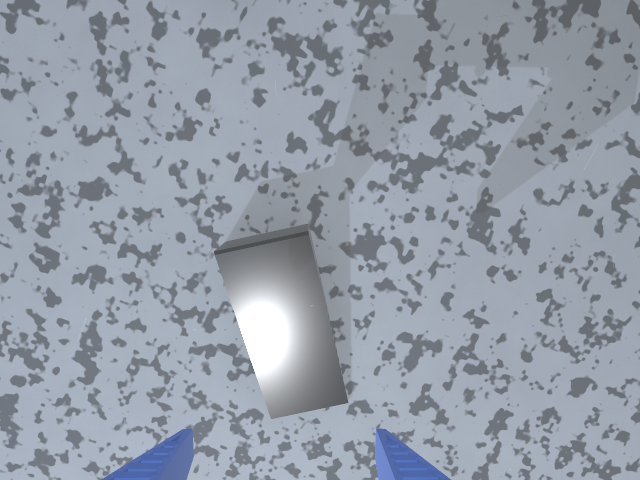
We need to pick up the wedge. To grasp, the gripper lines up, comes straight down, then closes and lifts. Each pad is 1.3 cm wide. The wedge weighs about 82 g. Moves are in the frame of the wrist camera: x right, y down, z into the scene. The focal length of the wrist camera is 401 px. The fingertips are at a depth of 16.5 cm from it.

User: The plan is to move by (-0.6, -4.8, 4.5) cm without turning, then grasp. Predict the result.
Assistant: The fingers miss it, and close on air.

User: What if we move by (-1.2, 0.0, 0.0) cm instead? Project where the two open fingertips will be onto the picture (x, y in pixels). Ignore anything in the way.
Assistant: (164, 442) and (347, 442)

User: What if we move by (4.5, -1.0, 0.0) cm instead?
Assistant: (303, 418) and (484, 418)

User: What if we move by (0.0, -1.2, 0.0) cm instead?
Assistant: (193, 413) and (375, 414)

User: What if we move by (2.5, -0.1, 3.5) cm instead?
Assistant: (266, 405) and (416, 405)
